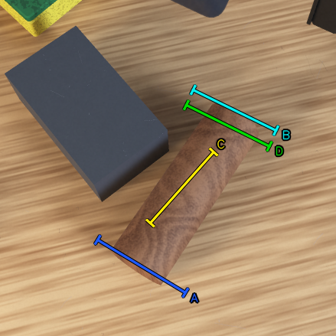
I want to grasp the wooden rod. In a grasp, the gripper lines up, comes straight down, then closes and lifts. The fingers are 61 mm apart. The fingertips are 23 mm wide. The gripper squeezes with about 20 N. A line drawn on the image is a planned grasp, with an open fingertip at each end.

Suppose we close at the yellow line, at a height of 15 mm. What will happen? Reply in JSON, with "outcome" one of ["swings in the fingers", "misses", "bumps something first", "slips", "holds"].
{"outcome": "bumps something first"}
